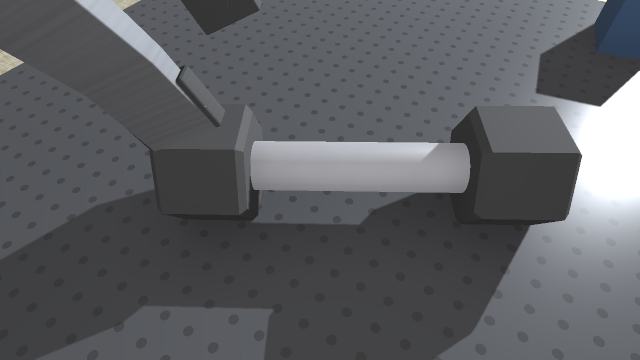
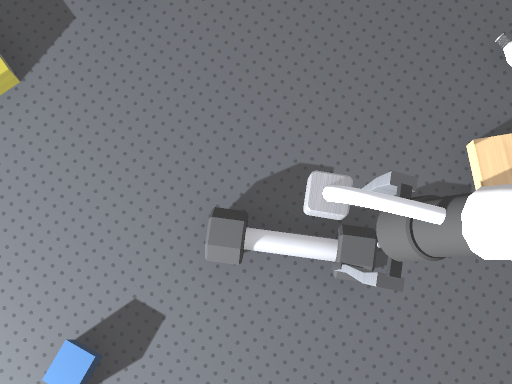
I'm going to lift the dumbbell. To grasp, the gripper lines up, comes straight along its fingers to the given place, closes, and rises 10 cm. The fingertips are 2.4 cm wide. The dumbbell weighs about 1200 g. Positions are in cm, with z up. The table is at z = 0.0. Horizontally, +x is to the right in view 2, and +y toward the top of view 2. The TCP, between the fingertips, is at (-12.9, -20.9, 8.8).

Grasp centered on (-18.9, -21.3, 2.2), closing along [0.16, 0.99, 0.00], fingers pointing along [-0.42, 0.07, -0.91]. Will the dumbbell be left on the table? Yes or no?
No
